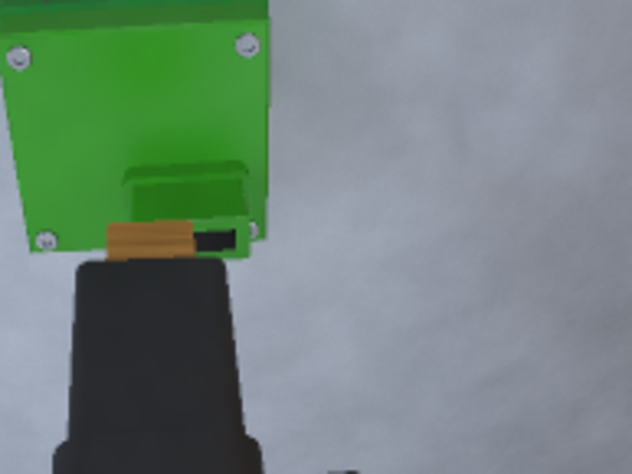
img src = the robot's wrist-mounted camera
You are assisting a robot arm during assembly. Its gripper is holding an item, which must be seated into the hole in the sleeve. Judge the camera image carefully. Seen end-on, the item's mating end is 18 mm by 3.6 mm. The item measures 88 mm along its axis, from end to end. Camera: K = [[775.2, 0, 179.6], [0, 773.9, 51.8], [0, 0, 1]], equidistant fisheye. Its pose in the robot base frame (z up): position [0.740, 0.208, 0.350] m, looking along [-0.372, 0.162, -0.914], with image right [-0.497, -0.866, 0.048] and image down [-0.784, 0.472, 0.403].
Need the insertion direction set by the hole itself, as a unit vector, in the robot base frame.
[0.00, 0.00, -1.00]
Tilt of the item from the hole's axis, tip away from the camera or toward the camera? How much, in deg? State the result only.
Toward, 4°
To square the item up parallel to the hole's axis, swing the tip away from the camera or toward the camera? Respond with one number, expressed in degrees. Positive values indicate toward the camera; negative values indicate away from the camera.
-4
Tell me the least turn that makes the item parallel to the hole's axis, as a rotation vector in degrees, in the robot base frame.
[2, 4, 0]
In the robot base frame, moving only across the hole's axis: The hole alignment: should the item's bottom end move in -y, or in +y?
-y
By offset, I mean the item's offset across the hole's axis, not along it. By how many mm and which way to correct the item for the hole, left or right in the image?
9 mm right
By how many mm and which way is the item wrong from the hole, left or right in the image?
9 mm left
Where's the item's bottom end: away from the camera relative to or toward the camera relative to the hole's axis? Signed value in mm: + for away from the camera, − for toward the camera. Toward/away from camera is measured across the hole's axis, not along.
-12
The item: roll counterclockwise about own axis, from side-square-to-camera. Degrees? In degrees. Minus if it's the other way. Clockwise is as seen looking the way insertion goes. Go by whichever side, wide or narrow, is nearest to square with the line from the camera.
1
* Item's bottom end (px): (149, 227)
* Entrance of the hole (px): (191, 242)
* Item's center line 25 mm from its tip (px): (152, 313)
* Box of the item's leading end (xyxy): [109, 220, 190, 234]
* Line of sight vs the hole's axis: 38°
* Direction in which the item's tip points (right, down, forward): [-0.05, -0.47, 0.88]
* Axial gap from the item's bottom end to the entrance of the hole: 9 mm
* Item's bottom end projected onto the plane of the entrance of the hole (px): (149, 202)
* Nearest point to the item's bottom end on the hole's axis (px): (194, 267)
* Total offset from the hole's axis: 15 mm
